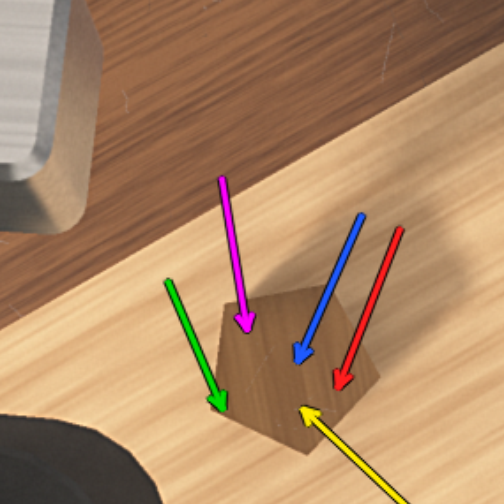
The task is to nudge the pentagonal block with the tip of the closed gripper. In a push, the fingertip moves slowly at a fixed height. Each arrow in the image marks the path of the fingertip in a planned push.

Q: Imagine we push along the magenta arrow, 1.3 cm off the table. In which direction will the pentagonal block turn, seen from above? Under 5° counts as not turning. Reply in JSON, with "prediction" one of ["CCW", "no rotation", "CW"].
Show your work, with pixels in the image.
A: The push goes from (221, 178) to (247, 329).
In the image, it goes mostly down.
The center of mass is at (291, 364).
The push's line passes left of the center of mass.
Pushing down, left of the center of mass, turns it counterclockwise.
Answer: {"prediction": "CCW"}
